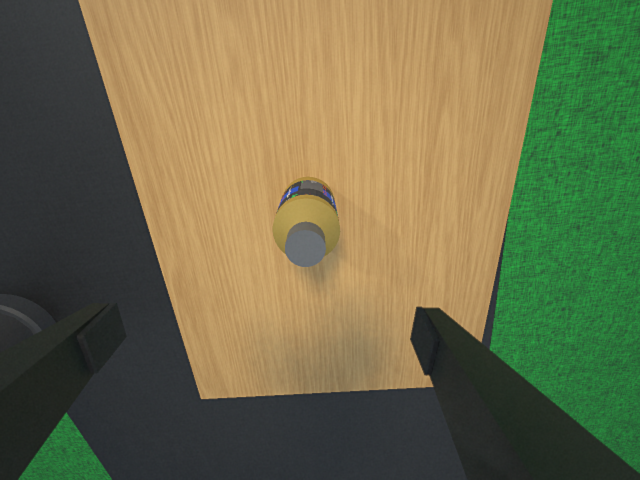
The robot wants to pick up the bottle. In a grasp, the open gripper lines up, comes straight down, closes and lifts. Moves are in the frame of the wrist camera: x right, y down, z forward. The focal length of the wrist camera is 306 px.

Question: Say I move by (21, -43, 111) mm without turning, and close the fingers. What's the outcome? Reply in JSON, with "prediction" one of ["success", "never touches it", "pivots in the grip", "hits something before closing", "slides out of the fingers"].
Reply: {"prediction": "slides out of the fingers"}

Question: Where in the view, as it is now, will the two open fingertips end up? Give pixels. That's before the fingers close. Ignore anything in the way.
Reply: (253, 217) and (394, 220)

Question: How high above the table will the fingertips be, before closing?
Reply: 89 mm
